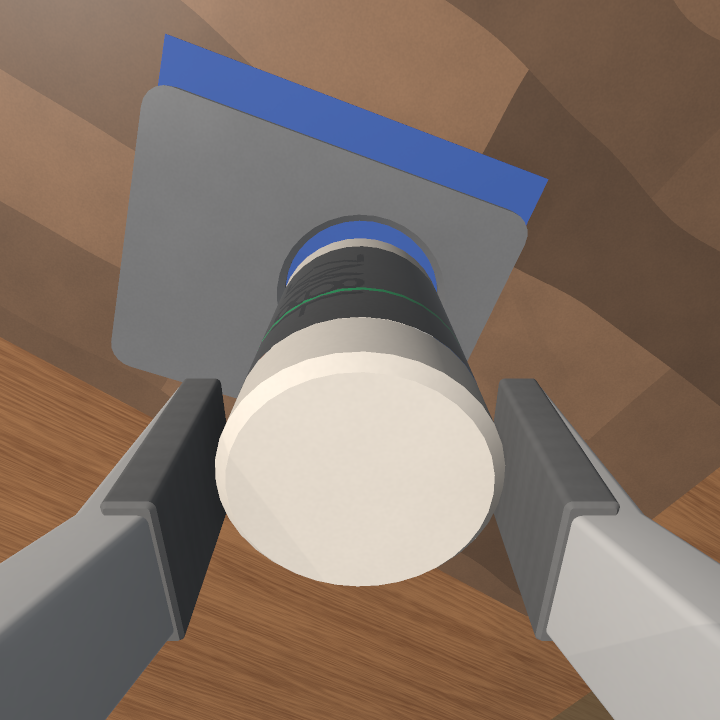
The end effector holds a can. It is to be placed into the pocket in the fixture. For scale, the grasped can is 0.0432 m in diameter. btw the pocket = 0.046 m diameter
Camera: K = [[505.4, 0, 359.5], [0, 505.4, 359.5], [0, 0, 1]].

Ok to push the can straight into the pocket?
Yes. It's lined up and straight, so slide it straight in.

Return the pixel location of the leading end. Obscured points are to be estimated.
[360, 315]

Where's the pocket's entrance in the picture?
[360, 300]

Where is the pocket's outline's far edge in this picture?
[354, 368]

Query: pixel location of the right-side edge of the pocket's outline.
[437, 307]

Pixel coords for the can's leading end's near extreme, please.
[366, 244]

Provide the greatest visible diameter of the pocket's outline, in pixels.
154

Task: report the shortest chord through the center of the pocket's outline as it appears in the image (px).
146

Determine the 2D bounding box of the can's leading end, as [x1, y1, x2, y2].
[289, 244, 430, 377]

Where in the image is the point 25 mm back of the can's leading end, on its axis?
[360, 353]

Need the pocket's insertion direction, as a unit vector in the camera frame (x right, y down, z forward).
[0.03, -0.45, 0.89]

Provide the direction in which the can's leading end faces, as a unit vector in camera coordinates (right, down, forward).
[0.00, -0.43, 0.90]

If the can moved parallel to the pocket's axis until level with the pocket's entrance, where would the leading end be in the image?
[361, 300]

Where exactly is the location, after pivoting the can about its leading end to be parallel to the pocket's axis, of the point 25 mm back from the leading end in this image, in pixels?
[356, 354]
